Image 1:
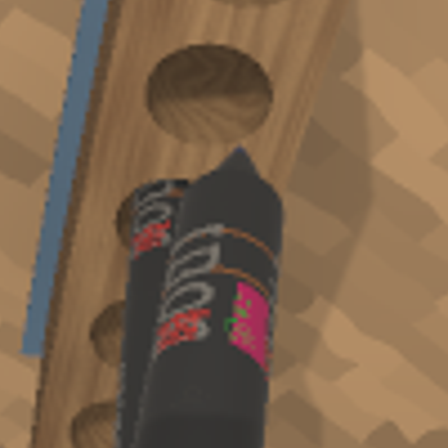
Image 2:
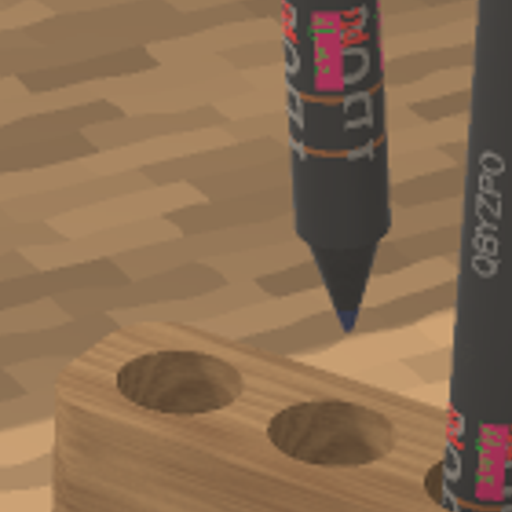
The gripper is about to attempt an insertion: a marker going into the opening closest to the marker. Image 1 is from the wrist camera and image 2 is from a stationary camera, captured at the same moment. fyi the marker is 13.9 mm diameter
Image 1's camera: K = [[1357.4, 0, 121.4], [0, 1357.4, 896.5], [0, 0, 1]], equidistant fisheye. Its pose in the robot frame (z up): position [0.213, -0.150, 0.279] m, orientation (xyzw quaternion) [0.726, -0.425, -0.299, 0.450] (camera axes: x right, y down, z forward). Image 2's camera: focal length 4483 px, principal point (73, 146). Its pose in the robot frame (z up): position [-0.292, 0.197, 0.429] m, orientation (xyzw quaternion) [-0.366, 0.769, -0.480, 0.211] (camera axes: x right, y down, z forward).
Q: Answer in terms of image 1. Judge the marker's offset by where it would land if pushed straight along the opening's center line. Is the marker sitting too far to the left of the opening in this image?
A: No

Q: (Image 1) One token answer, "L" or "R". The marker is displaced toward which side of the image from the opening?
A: R
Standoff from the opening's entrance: 15.1 mm
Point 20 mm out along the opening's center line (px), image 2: (339, 314)
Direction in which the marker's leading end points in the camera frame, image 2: [0.08, 0.87, 0.49]
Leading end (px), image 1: (240, 150)
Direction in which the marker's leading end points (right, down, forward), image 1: [0.13, -0.87, 0.48]
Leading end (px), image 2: (348, 329)

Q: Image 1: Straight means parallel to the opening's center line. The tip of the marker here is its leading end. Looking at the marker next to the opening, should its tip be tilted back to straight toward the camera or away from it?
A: Its tip should be tilted back toward the camera.

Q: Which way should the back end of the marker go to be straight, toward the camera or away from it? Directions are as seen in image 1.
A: Away from the camera, by 4.6°.
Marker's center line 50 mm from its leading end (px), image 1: (211, 354)
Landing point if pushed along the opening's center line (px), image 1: (239, 97)
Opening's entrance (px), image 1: (208, 96)
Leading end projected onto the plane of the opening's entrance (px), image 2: (342, 418)
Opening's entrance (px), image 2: (332, 433)

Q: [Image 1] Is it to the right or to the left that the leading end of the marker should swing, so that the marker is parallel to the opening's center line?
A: Left
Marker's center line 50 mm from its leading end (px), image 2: (332, 28)
